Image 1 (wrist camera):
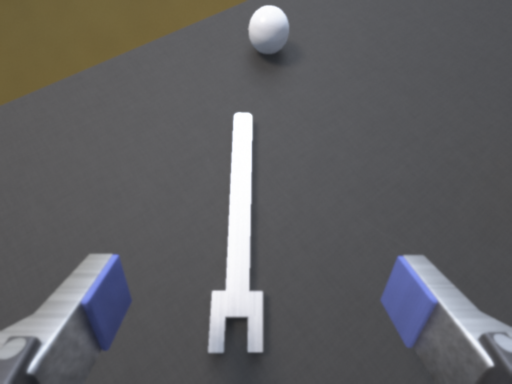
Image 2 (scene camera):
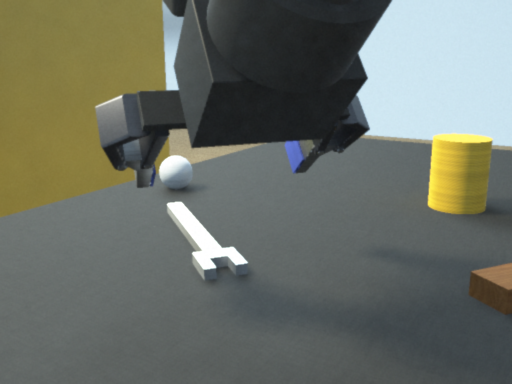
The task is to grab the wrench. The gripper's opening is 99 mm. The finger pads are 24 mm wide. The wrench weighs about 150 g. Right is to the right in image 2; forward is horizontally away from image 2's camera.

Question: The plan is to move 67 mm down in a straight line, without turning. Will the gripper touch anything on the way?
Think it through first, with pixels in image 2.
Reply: Path of the gripper's tip: (222, 164) to (224, 255)
Height above the table: 67 mm to 1 mm
After 59 mm, a finger hits the table at (143, 273).
Answer: Yes
